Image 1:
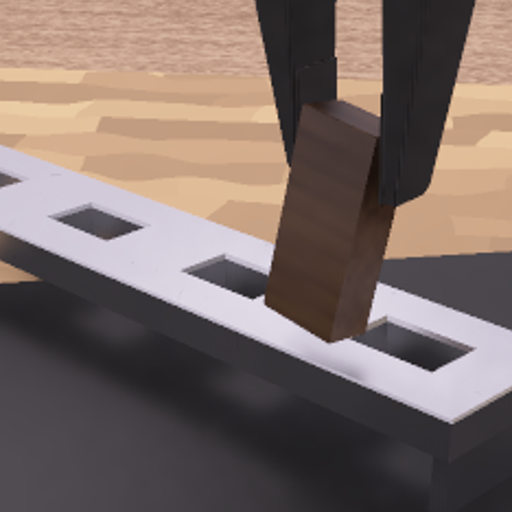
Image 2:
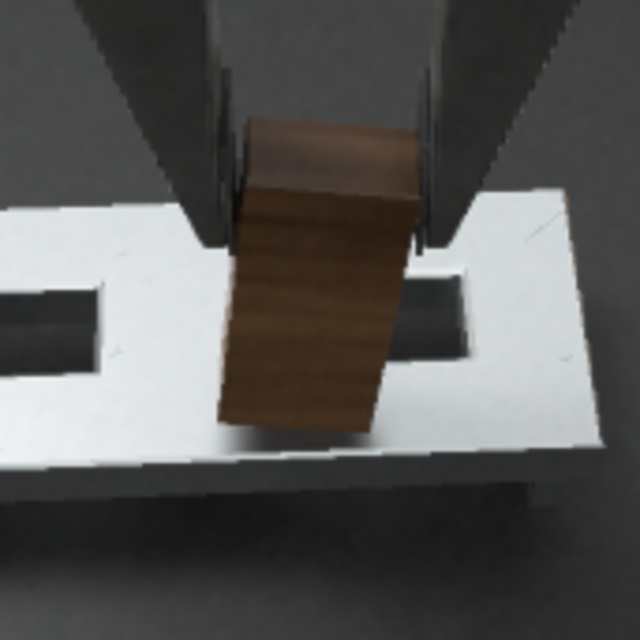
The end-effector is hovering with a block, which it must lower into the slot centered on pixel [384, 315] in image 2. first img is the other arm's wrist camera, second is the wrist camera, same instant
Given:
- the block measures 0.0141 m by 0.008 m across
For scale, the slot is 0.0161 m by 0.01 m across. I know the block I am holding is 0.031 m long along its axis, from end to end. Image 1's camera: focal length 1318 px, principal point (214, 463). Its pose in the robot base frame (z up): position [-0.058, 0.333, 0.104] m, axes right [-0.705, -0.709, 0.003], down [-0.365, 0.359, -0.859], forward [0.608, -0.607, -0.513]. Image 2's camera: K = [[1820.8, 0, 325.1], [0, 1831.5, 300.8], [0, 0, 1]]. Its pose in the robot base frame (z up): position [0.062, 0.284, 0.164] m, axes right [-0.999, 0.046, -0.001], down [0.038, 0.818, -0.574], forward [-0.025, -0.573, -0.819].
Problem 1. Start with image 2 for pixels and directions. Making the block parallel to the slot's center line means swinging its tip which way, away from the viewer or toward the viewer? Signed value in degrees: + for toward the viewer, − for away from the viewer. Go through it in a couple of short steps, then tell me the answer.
Tip at (293, 395)
30 mm back along its center line: (331, 166)
If it were straight, that would be at (288, 195)
The difference has a component of 31.8 px away from the viewer
At about 9.76 px/mm, that's 31.8 / 9.76 = 3.3 mm
Its top leans asin(3.3 / 30) = 6° that way, so its tip points toward the viewer
Answer: -6

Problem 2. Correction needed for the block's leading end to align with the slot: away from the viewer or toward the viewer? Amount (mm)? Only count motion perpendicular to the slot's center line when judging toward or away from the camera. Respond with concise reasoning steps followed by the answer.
Image 2: tip at (293, 395), slot at (384, 315)
Image 1: tip at (313, 319), slot at (408, 342)
Let g be the gap along the axis, d the offset away from image 2's camera, and s the offset to the right in image 2
s ≈ -8.7 mm
In image 2 it looks -7.9 mm out along the axis: 0.57 g + 0.82 d + 0.03 s = -7.9
In image 1 it looks 2.3 mm out along the axis: 0.9 g + 0.33 d - 0.27 s = 2.3
Solving: g = 4.5 mm, d = -12.5 mm
Answer: away, 12.5 mm

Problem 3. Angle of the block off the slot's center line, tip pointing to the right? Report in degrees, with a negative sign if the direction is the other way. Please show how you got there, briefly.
Tip at (293, 395)
30 mm back along its center line: (331, 166)
If it were straight, that would be at (288, 195)
The difference has a component of 42.9 px to the right
At about 12.42 px/mm, that's 42.9 / 12.42 = 3.5 mm
Its top leans asin(3.5 / 30) = 7° that way, so its tip points to the left
Answer: -7
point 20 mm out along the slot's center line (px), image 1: (419, 218)
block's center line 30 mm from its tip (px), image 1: (356, 126)
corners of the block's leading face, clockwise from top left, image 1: (262, 305), (299, 296), (364, 334), (328, 345)
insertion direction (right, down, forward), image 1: [0.00, 0.86, 0.51]
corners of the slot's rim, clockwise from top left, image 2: (302, 277), (461, 271), (470, 354), (305, 360)
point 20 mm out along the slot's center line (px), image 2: (390, 188)
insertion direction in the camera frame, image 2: [0.00, 0.57, 0.82]
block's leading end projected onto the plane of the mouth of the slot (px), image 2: (294, 420)
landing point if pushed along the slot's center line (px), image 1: (312, 346)
